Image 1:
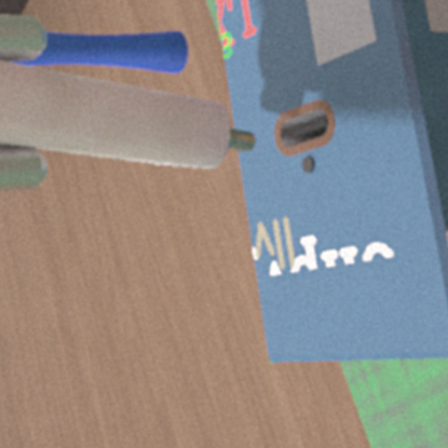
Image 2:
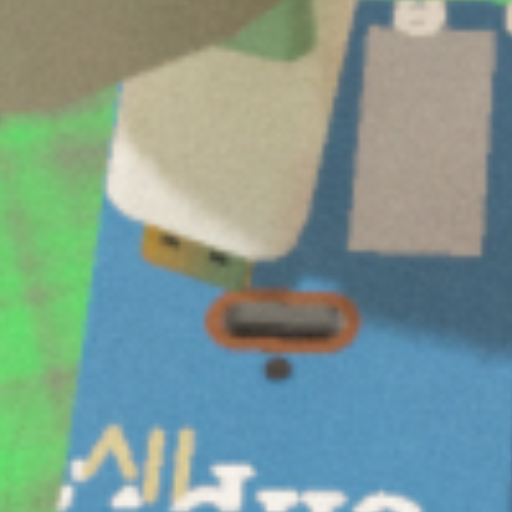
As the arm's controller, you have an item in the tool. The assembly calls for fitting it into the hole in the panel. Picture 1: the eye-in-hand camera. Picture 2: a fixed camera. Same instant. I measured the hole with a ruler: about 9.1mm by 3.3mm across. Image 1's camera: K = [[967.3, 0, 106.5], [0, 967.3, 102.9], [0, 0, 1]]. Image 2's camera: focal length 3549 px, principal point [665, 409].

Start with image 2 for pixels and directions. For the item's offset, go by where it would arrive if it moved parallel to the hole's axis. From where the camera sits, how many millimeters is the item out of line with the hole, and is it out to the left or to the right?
5.9 mm, to the left
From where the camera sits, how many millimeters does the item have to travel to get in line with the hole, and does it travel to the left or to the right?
5.9 mm, to the right
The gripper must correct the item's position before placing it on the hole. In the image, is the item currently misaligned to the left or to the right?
To the left
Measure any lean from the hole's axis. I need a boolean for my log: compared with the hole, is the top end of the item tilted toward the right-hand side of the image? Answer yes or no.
yes
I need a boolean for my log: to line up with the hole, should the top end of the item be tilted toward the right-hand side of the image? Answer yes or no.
no
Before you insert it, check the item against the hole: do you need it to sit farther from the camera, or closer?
Closer
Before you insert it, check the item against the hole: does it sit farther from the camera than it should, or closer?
Farther
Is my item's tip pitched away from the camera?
No.
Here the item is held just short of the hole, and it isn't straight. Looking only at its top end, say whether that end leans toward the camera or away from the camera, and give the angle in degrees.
Away from the camera, 3°
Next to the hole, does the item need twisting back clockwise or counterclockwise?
counterclockwise
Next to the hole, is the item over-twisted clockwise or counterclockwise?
clockwise
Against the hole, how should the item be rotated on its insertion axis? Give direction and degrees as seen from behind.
Anticlockwise 14°
